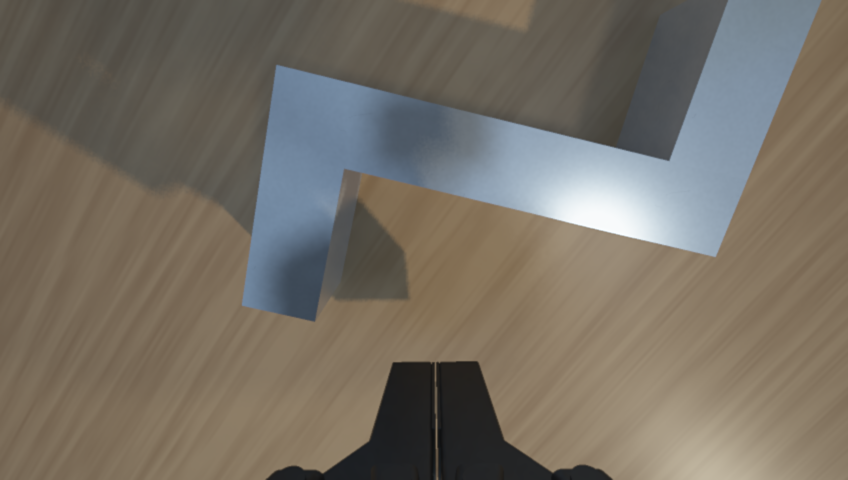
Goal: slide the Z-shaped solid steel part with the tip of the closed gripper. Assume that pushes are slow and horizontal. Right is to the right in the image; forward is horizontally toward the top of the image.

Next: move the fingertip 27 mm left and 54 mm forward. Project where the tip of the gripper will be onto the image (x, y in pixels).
[297, 131]

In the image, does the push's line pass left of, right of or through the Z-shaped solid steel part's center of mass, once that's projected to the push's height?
Left of it

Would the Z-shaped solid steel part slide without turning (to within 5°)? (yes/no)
no
